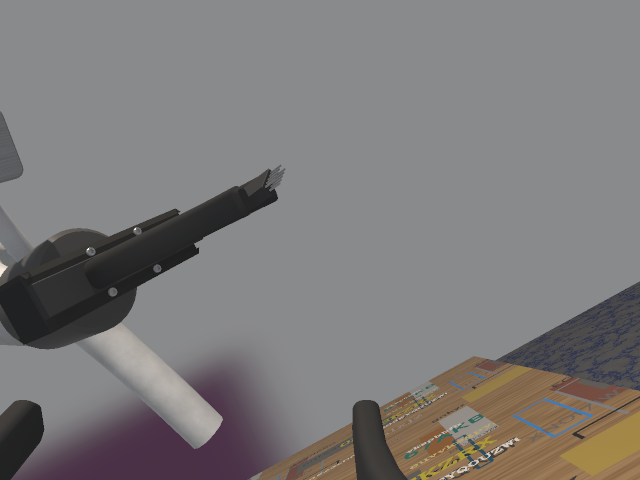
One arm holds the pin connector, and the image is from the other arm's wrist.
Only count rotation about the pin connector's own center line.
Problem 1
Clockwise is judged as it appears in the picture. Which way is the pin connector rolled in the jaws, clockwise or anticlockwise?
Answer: Anticlockwise

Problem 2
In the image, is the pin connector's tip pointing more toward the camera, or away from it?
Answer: Toward
